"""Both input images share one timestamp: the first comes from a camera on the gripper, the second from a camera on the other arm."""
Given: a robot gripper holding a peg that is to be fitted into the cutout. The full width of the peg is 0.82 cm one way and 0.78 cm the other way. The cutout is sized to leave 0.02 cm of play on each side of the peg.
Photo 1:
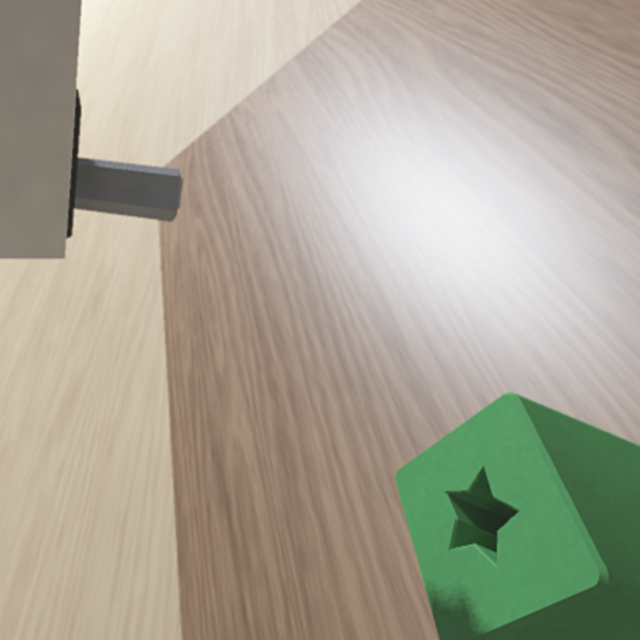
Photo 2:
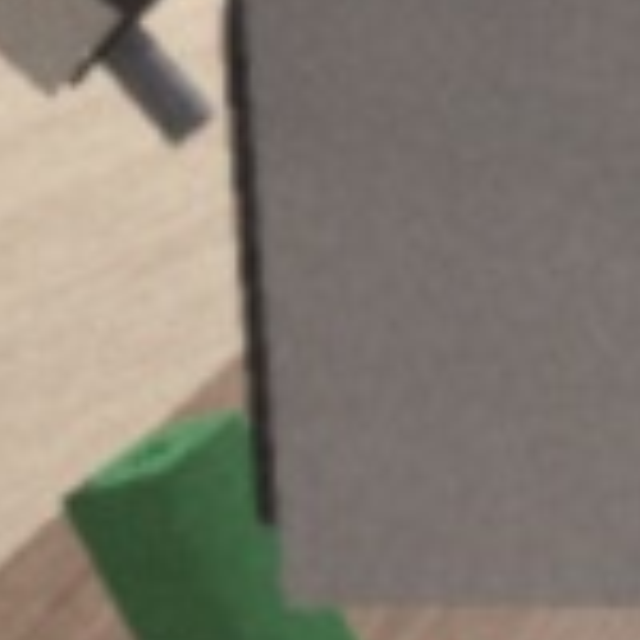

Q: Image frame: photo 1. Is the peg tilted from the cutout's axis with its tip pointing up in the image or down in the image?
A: up
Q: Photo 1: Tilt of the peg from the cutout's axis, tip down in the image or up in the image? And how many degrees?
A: up, 15°
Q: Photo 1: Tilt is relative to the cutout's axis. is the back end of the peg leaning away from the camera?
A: yes
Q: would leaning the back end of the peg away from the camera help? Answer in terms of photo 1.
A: no
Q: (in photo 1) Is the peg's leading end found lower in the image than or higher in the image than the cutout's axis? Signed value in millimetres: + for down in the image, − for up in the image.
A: -21.8
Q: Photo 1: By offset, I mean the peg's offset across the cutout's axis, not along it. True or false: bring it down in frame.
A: True
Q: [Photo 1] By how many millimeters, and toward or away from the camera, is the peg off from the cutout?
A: 29.7 mm away from the camera.
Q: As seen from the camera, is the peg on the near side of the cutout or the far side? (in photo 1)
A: far
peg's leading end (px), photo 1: (179, 195)
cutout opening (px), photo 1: (476, 516)
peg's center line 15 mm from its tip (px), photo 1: (79, 182)
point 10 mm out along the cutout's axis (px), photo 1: (383, 477)
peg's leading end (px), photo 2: (195, 132)
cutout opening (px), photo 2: (148, 453)
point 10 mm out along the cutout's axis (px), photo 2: (112, 385)
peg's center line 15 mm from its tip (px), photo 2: (124, 50)
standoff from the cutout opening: 32.4 mm
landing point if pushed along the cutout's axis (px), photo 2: (299, 337)
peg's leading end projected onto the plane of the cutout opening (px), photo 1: (380, 278)
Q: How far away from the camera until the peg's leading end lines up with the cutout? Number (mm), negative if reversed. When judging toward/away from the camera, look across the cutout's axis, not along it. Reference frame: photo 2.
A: -26.8
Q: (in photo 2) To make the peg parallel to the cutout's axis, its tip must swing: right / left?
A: left
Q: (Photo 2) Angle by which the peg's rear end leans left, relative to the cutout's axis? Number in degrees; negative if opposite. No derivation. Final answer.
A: 14
